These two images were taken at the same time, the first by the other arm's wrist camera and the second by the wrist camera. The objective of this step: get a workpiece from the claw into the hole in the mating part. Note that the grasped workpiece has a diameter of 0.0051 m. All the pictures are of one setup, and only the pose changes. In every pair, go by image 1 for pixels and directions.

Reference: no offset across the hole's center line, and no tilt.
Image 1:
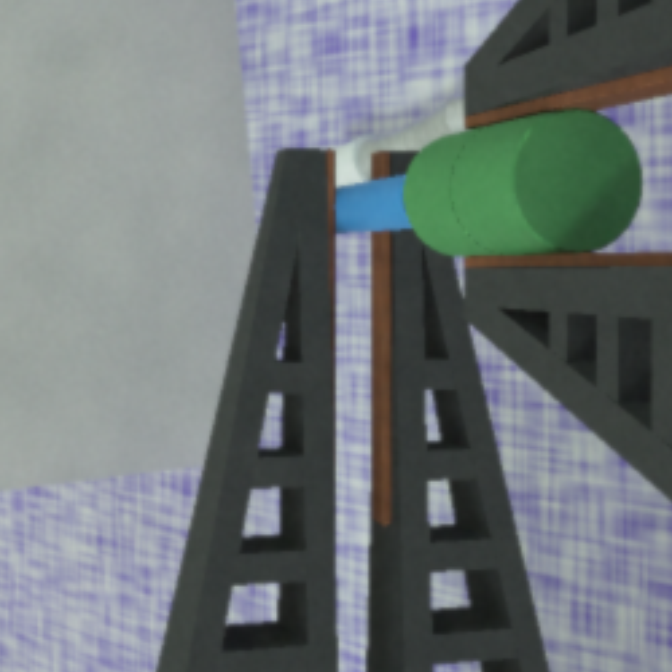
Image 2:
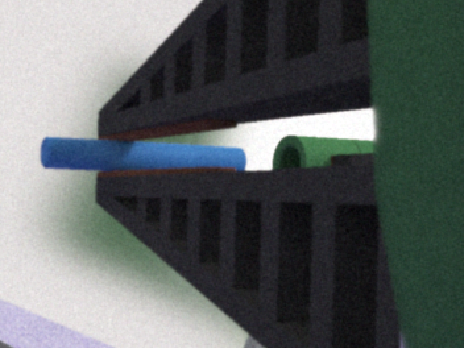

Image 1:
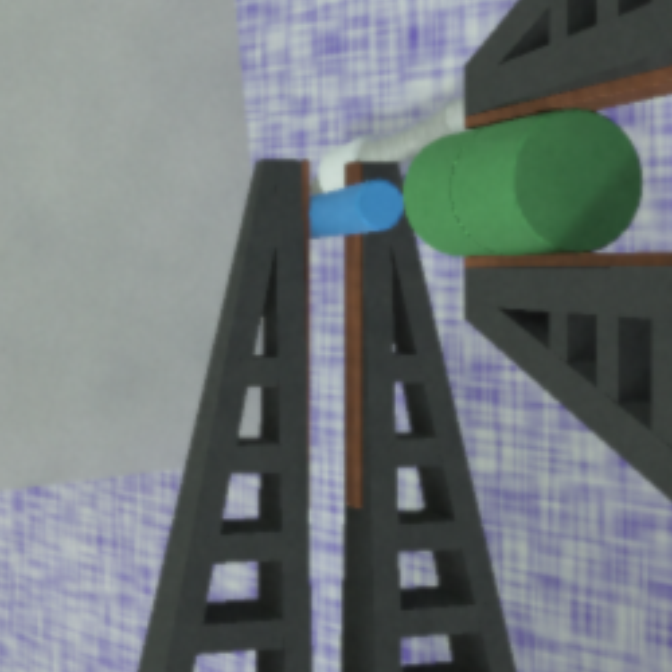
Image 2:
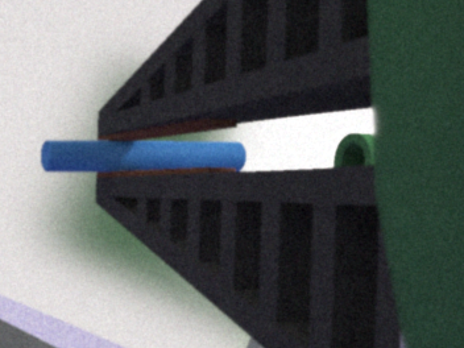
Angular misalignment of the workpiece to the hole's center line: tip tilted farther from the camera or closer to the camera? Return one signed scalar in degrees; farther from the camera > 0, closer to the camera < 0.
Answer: -2

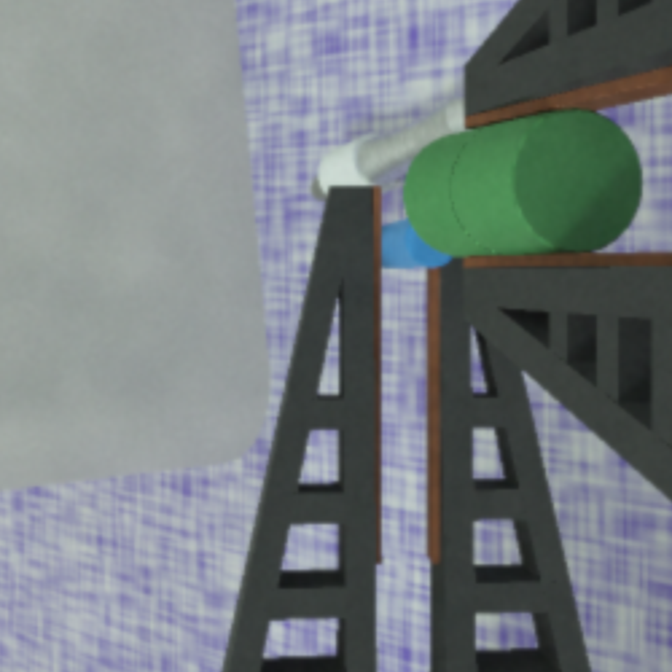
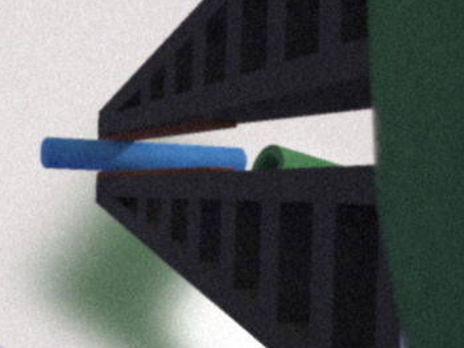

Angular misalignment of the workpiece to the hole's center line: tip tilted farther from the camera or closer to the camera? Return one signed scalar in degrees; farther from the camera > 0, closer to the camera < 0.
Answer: -12
